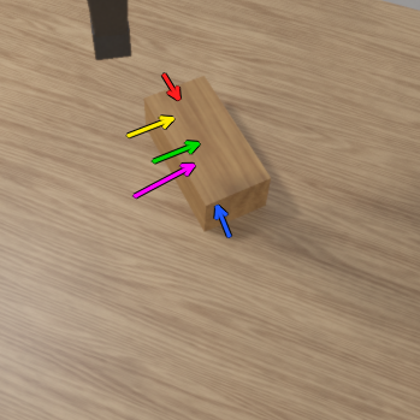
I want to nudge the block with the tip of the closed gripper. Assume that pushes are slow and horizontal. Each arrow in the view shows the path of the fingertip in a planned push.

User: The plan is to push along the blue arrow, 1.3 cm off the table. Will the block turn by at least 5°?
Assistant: No
